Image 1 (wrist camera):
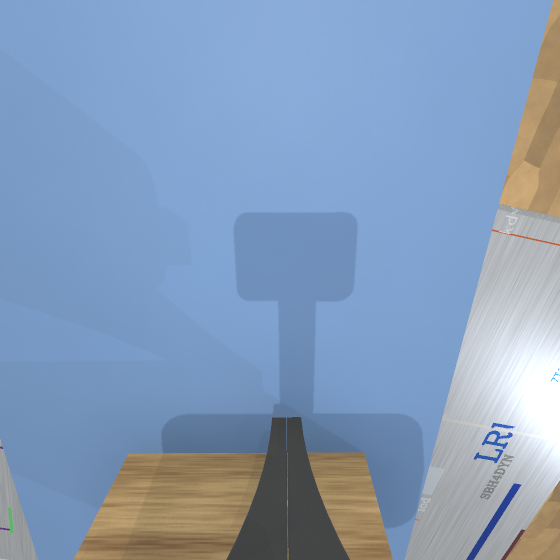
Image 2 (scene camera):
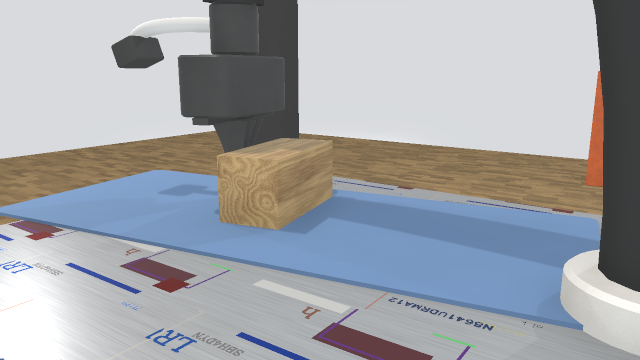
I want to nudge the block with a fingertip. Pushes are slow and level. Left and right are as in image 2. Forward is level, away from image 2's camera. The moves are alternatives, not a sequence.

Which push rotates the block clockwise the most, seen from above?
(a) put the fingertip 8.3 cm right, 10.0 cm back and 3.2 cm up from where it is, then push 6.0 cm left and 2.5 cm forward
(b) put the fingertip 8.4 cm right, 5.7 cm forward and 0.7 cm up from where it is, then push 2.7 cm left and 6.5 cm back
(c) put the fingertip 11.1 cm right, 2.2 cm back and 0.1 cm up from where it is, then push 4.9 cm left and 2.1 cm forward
(a)

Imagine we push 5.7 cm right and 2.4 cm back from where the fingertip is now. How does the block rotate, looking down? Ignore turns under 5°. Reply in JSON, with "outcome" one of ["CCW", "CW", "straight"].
{"outcome": "CW"}

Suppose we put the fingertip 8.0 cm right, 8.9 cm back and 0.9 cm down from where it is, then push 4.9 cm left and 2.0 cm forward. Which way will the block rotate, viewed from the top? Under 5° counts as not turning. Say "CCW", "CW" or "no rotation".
CW

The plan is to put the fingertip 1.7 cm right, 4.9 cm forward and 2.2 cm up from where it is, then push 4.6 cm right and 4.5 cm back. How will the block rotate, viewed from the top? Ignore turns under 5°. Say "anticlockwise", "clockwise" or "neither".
clockwise

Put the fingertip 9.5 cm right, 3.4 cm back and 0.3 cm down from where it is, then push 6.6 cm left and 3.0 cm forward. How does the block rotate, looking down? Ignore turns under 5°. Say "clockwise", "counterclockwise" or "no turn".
counterclockwise

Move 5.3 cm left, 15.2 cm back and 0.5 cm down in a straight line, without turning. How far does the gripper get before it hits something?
All the way

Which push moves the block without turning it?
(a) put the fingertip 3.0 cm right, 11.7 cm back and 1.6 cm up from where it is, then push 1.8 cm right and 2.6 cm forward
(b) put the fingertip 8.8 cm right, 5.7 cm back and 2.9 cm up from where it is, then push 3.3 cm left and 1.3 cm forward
(b)

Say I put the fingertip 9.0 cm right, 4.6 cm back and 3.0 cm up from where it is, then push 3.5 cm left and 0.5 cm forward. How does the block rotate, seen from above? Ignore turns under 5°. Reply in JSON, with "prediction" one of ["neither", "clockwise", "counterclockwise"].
{"prediction": "neither"}
